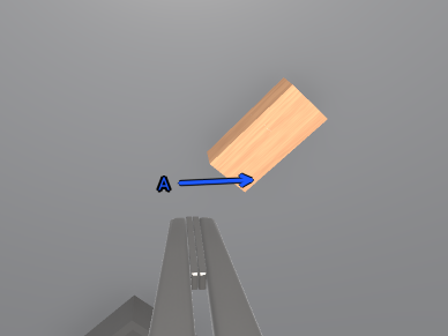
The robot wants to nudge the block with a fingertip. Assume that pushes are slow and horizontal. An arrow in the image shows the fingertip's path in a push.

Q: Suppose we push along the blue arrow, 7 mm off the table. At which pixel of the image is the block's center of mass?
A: (263, 136)

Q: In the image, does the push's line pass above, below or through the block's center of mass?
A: Below it

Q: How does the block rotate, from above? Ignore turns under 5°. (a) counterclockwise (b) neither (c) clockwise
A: a
